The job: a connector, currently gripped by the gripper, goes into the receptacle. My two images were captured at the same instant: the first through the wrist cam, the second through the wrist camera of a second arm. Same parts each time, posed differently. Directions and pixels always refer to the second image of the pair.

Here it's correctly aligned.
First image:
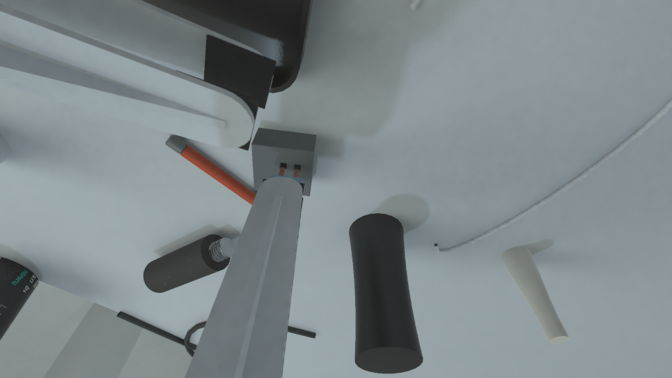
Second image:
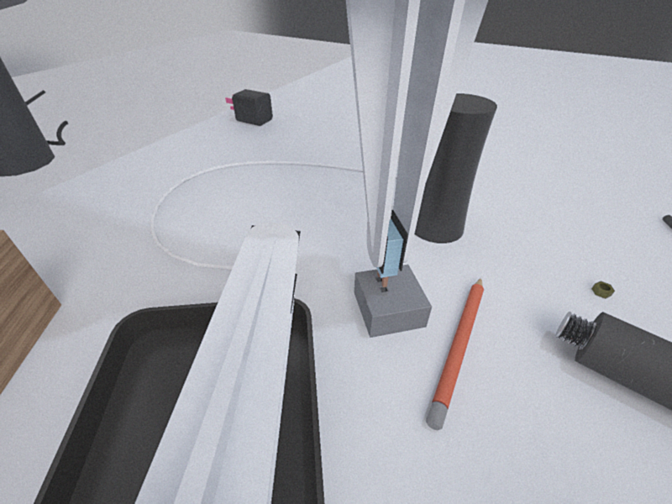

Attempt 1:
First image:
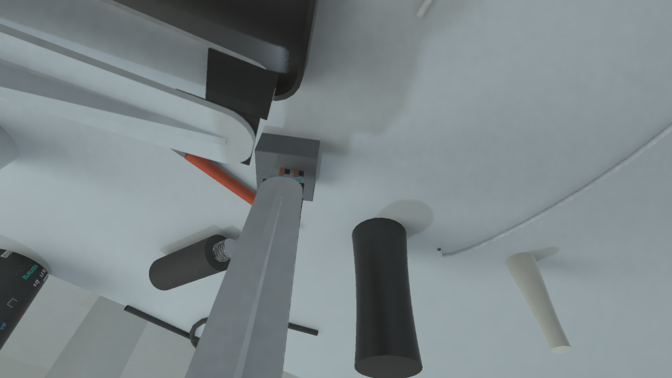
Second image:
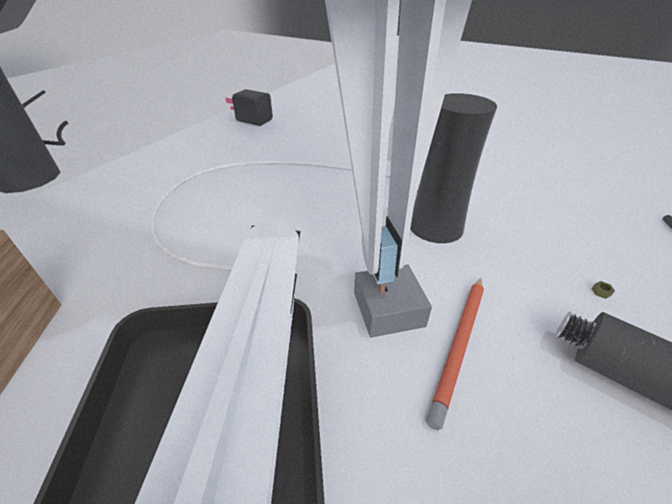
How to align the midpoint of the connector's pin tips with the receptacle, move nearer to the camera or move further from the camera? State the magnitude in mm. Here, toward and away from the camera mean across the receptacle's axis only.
further, 2.8 mm
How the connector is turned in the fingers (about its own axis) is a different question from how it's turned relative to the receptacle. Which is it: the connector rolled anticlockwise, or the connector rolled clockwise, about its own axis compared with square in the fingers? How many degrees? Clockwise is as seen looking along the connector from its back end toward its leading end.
anticlockwise, 1 deg
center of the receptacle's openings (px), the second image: [381, 283]

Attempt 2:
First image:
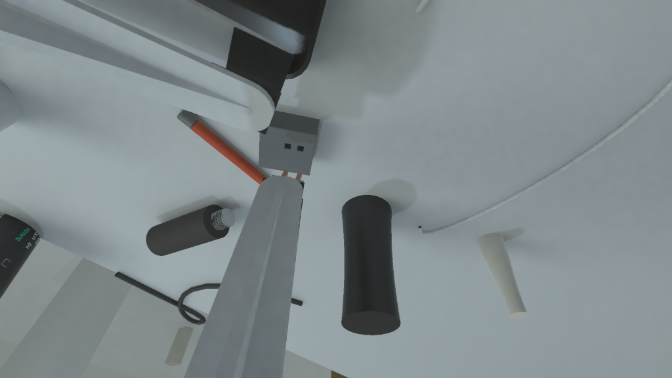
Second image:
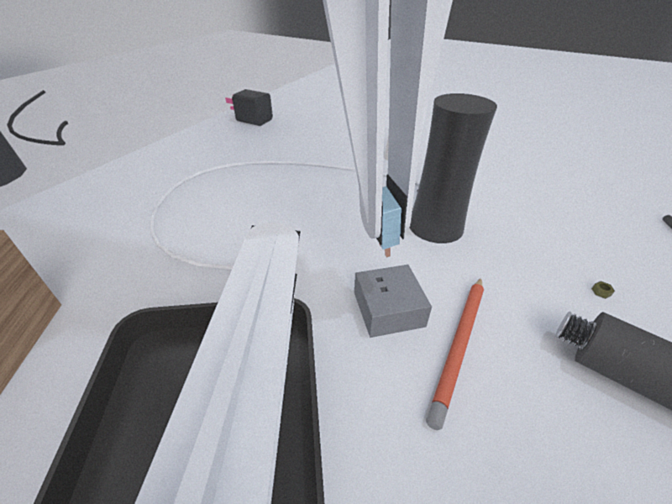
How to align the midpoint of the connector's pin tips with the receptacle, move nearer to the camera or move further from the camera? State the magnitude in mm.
nearer, 2.5 mm
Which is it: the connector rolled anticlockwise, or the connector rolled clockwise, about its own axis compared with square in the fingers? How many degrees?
0 deg
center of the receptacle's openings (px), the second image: [381, 283]

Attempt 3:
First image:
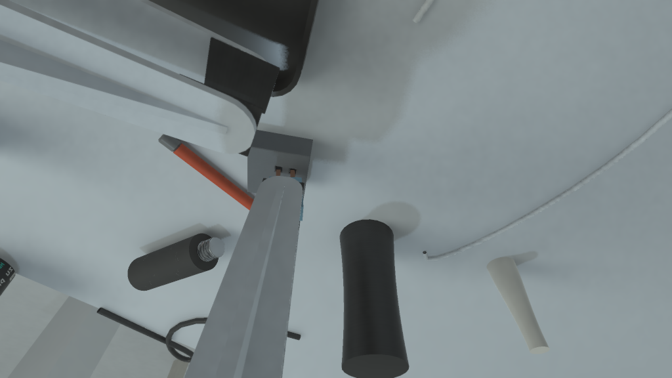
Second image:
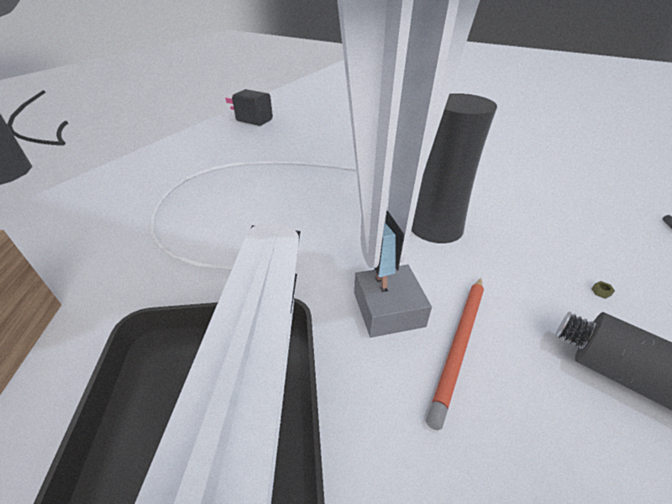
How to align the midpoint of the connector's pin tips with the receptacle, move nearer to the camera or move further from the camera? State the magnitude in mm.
0.0 mm
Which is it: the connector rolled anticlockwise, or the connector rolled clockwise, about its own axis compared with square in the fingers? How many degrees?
0 deg
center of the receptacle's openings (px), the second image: [381, 283]

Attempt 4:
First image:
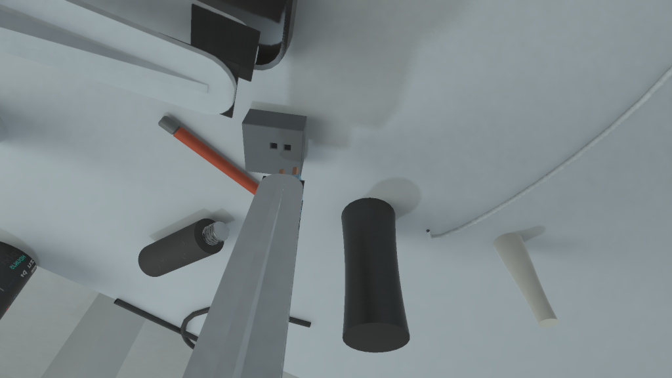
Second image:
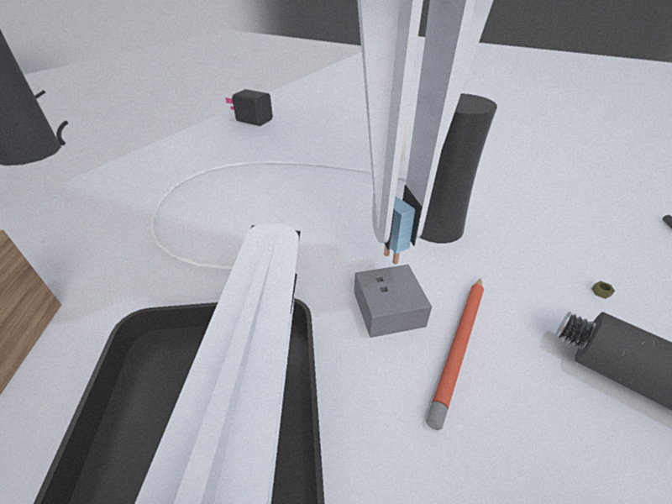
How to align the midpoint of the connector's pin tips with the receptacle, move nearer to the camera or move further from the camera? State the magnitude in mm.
nearer, 8.8 mm
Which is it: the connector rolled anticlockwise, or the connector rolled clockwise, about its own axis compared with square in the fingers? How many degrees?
anticlockwise, 18 deg
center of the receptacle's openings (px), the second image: [381, 283]
